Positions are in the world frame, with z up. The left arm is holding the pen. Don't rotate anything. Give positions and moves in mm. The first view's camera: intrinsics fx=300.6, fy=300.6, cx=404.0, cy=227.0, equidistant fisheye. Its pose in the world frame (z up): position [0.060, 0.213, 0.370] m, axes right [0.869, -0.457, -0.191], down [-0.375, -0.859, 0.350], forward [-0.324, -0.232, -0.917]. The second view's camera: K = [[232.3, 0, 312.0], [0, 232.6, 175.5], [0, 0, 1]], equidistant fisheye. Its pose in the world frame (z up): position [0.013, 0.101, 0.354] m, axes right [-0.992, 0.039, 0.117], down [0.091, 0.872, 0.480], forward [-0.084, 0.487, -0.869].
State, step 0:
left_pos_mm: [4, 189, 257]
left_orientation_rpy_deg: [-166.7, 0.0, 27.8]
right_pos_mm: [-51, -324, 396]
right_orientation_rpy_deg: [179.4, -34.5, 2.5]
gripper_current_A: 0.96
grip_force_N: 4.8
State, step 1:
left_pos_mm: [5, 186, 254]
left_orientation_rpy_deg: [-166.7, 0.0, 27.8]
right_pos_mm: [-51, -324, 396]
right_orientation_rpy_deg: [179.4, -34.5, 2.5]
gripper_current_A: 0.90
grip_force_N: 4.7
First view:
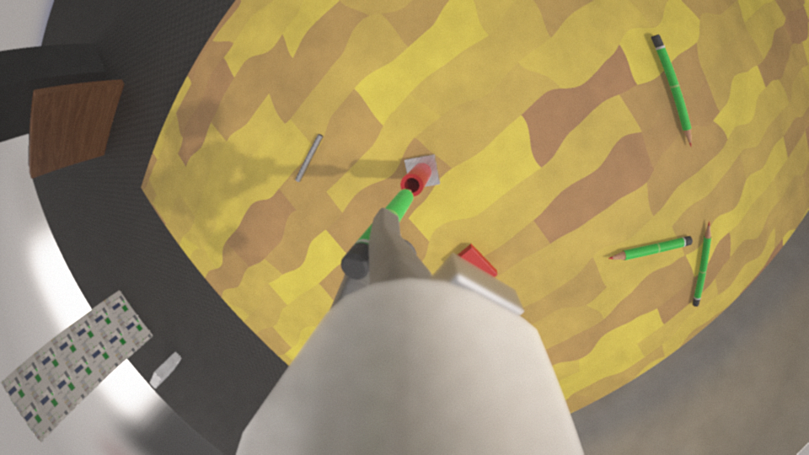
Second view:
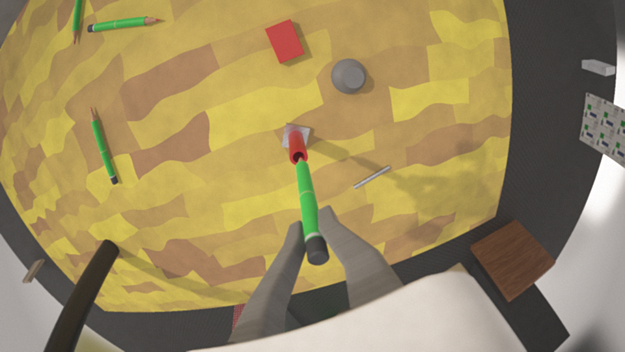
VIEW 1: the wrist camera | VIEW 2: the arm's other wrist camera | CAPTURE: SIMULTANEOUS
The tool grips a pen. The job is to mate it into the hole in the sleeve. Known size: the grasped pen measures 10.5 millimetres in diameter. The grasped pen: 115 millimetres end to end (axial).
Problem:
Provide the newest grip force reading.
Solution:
4.7 N
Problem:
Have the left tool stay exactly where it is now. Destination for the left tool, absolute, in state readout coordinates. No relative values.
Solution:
[5, 186, 254]
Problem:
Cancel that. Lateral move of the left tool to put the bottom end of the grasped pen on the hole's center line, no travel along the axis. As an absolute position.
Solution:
[6, 188, 254]
